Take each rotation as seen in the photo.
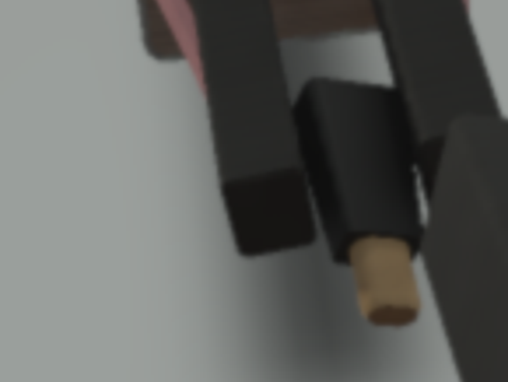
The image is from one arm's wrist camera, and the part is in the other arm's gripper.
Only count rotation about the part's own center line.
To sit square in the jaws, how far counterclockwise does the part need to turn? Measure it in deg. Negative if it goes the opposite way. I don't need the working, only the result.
27

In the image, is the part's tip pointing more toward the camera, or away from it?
Toward

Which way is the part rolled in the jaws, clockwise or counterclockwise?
Clockwise
